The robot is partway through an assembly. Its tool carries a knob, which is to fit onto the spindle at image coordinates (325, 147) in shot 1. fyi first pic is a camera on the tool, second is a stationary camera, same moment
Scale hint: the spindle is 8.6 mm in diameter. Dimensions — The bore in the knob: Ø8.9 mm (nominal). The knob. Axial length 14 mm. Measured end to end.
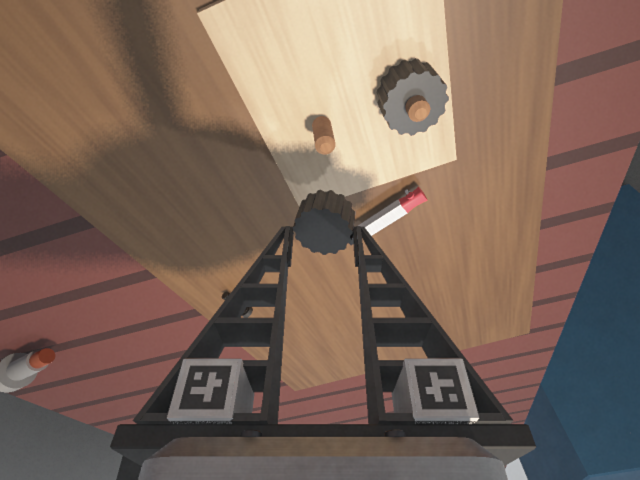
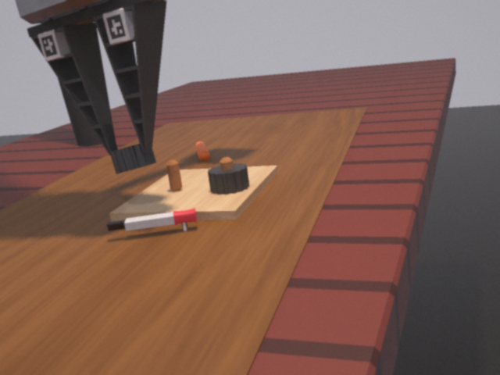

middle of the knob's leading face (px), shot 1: (327, 213)
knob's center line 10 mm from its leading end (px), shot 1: (323, 226)
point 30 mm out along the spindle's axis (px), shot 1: (333, 192)
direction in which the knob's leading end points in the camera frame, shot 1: [0.16, -0.66, 0.74]
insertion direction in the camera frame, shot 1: [-0.09, -0.71, 0.70]
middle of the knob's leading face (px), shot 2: (136, 168)
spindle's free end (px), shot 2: (171, 160)
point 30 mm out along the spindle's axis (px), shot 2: (164, 117)
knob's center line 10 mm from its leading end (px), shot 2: (132, 153)
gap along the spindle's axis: 3.7 mm
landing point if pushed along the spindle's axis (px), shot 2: (137, 174)
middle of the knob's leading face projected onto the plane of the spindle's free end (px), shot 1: (326, 208)
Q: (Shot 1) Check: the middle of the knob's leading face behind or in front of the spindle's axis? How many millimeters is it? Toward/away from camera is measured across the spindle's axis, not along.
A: 32.0 mm behind
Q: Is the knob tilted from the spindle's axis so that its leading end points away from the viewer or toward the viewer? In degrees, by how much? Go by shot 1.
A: 6° away
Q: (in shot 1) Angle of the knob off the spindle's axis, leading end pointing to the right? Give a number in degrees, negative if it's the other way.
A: 14
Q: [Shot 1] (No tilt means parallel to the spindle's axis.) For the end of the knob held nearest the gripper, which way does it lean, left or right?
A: left
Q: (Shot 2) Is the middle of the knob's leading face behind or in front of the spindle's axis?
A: in front
